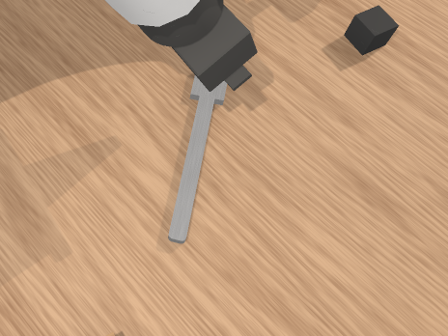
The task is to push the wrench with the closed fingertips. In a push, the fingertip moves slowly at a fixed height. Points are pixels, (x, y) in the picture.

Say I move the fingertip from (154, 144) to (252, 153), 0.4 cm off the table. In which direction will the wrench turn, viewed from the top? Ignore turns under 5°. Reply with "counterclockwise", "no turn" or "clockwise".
counterclockwise
